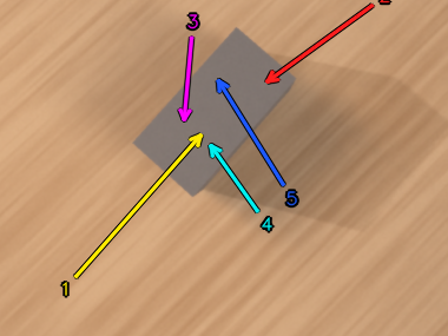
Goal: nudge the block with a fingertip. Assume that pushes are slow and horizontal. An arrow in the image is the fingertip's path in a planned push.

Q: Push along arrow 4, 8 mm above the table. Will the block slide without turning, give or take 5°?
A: No.
